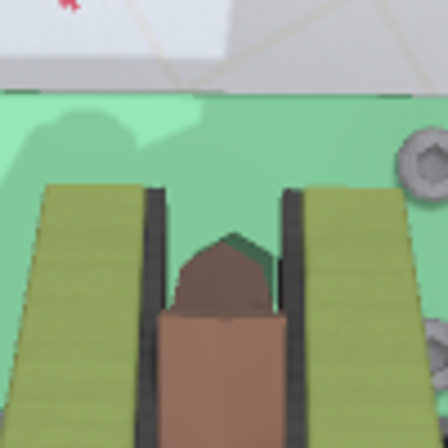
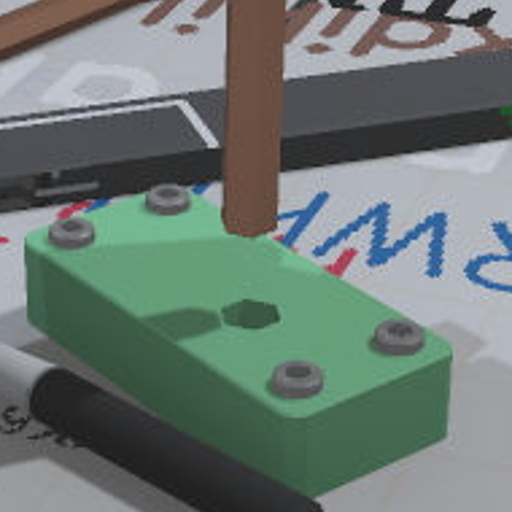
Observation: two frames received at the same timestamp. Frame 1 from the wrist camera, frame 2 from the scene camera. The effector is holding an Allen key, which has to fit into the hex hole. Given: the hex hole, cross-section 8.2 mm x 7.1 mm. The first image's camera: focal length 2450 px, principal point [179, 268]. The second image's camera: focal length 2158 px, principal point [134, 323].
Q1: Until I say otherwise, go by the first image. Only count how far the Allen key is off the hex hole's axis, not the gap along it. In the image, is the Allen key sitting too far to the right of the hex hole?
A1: No
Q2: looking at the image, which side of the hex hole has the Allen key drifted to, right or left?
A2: left
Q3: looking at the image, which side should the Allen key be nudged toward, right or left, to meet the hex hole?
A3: right
